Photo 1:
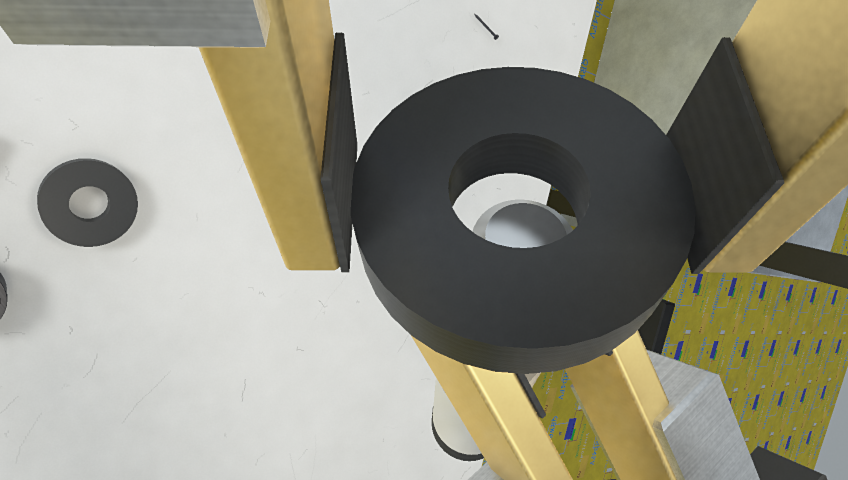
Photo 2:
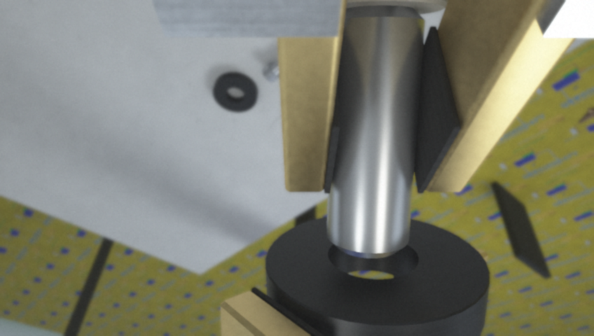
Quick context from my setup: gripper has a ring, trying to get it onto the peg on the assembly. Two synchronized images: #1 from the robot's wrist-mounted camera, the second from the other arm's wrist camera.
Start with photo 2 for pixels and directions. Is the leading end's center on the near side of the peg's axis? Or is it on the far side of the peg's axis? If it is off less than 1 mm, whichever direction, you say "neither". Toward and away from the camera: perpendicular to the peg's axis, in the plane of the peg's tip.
Far side
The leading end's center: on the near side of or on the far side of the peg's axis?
Far side
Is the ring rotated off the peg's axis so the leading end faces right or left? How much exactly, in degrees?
Left, 1°
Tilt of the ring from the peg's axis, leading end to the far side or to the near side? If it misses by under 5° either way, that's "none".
none
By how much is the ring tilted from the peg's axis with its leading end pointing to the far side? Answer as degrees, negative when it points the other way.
-3
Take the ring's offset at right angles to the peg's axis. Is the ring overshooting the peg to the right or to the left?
right
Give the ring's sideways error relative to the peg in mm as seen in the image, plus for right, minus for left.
+1 mm
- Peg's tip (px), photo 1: [526, 237]
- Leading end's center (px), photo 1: [512, 224]
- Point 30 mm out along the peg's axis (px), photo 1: [570, 96]
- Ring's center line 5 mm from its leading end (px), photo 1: [515, 205]
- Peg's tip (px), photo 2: [366, 244]
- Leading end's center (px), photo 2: [372, 254]
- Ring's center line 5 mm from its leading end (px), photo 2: [371, 275]
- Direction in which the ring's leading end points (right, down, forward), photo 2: [-0.03, -0.96, -0.29]
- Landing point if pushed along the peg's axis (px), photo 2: [373, 240]
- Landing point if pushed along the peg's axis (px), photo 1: [510, 235]
